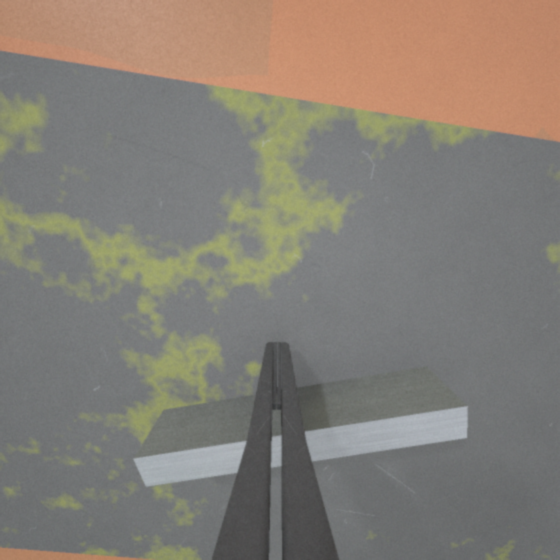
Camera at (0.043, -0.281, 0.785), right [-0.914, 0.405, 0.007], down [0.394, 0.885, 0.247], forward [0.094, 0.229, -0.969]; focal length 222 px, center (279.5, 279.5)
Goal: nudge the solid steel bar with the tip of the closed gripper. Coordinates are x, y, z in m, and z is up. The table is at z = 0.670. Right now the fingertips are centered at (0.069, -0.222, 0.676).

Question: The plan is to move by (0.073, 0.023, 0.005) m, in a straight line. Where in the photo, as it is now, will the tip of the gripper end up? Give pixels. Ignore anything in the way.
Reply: (178, 428)

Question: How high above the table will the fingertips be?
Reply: 0.011 m

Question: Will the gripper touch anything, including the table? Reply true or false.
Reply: true
